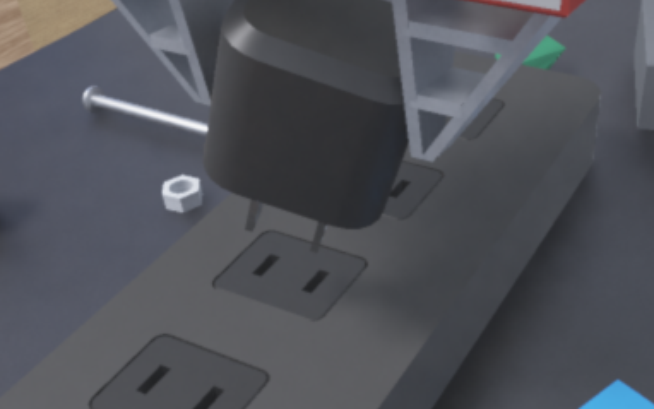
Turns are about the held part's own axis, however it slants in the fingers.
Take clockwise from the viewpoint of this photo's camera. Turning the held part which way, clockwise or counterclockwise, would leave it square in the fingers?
clockwise

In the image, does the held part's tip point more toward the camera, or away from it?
away

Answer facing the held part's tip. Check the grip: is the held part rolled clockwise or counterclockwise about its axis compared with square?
clockwise

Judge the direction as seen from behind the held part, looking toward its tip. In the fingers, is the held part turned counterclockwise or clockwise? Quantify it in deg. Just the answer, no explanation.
19 degrees counterclockwise

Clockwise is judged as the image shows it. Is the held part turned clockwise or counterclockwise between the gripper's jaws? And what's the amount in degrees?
19 degrees counterclockwise
